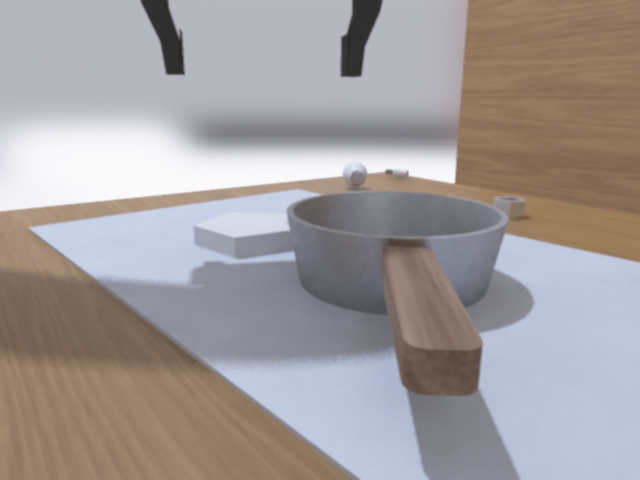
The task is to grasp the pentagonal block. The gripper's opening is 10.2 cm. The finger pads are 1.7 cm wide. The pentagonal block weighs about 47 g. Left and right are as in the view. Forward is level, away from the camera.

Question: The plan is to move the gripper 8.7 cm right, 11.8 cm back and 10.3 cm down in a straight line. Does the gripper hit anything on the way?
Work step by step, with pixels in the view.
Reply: Path of the gripper's tip: [266, 75] to [429, 293]
Height above the table: 11.5 cm to 1.2 cm
After 13.7 cm, a finger hits the pan at [498, 228].
Answer: Yes.
